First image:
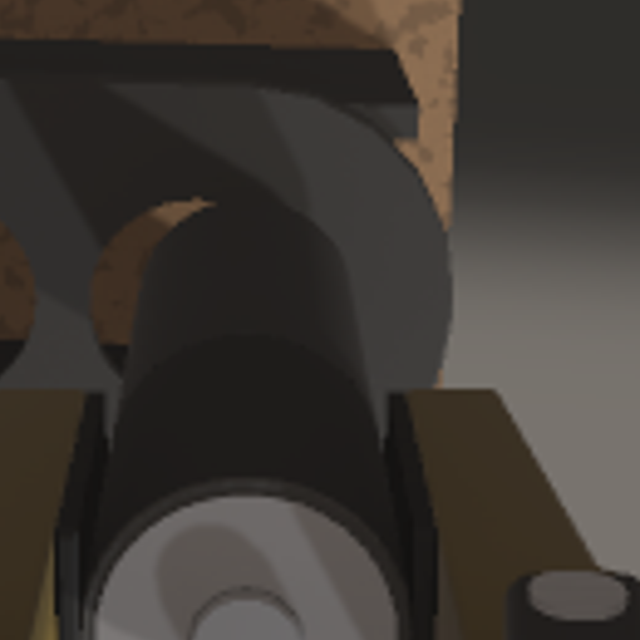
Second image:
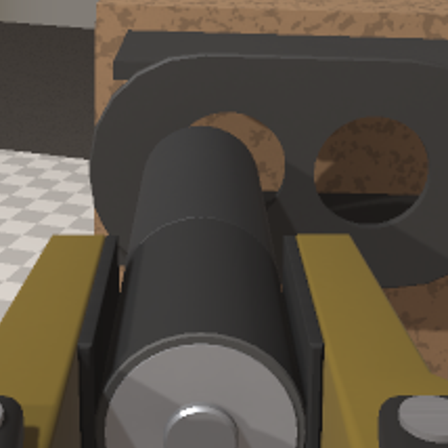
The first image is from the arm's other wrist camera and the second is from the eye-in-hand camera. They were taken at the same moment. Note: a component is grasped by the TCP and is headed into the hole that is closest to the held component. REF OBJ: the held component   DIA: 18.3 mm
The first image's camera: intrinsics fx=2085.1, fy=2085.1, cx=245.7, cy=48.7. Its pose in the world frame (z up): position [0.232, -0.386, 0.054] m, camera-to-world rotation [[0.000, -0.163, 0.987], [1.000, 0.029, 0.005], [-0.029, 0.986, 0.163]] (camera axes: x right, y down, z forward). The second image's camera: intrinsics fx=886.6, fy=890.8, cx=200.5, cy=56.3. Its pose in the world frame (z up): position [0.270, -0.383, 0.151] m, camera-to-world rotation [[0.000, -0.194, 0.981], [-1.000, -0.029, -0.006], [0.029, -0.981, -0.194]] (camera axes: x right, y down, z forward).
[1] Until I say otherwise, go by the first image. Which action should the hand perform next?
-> Shift the component 4 mm left and 1 mm away from the camera. Then slide it straight in.
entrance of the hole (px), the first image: (196, 305)
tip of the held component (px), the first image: (246, 302)
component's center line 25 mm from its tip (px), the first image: (246, 398)
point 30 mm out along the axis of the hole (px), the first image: (187, 424)
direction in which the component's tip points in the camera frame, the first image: [0.00, -0.16, 0.99]
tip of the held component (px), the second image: (200, 181)
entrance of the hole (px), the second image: (227, 169)
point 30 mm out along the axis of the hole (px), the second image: (234, 244)
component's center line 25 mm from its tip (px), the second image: (200, 245)
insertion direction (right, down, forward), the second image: [0.00, -0.19, 0.98]
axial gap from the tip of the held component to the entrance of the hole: 3 mm
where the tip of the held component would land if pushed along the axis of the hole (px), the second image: (200, 175)
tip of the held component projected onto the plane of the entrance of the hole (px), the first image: (246, 293)
